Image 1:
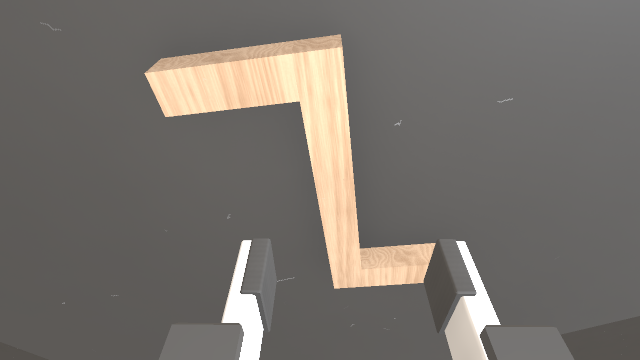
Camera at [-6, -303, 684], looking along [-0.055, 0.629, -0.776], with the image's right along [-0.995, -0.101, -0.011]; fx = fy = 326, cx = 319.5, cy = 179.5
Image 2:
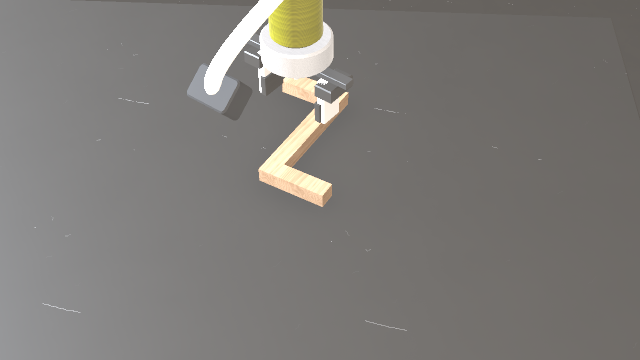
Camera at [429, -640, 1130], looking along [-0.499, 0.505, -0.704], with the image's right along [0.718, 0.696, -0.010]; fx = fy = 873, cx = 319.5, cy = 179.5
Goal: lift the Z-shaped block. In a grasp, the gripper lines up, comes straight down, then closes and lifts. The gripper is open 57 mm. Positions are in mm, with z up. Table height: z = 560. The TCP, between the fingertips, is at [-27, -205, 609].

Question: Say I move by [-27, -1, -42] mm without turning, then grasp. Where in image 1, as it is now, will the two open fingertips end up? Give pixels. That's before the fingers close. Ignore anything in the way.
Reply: [343, 191] and [464, 191]

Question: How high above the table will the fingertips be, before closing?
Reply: 8 mm

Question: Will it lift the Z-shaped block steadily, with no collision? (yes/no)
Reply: no

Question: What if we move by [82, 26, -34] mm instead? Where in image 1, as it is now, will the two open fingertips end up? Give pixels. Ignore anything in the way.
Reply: [113, 223] and [230, 224]
